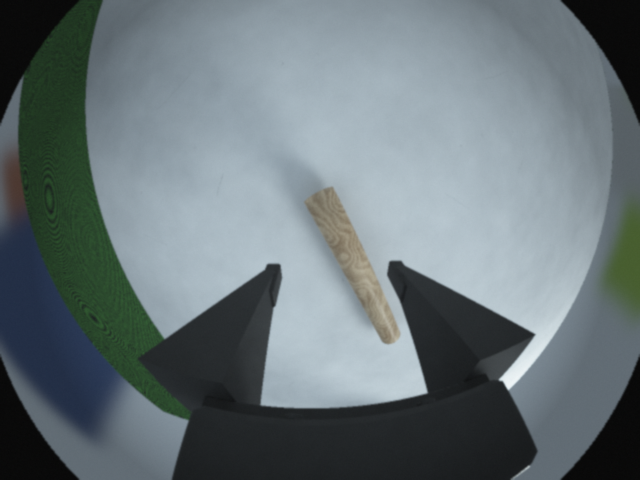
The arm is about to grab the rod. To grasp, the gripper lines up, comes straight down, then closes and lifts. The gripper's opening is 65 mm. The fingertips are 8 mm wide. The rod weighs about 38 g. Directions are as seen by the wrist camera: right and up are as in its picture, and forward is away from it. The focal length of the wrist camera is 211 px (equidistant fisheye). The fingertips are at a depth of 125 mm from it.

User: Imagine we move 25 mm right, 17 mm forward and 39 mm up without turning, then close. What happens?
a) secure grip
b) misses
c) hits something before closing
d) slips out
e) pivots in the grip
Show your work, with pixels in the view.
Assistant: Open fingertips: (322, 210) and (412, 210)
Their height above the table: 14 mm
Way in: a finger hits the rod at (322, 206).
Answer: c
